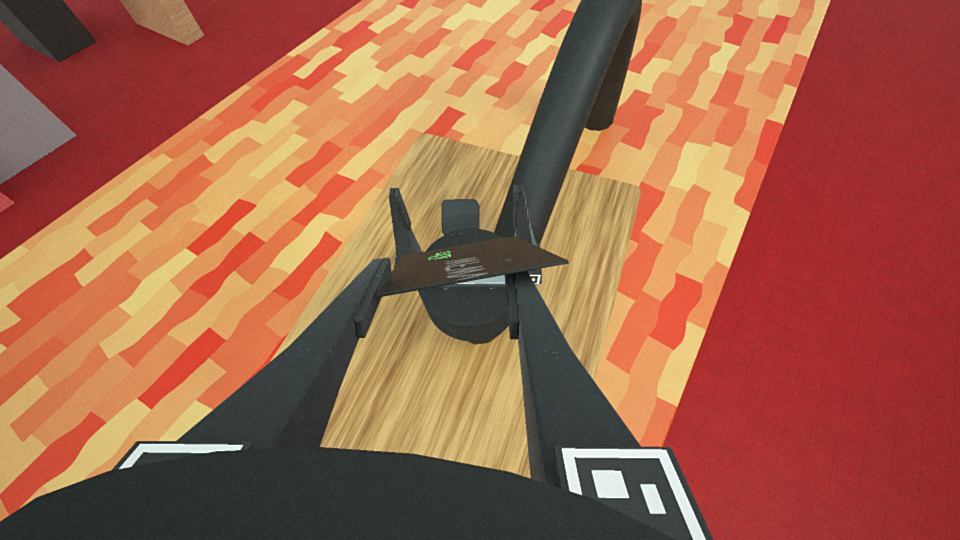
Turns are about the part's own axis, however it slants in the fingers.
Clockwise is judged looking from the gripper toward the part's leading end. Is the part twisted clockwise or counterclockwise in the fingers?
counterclockwise
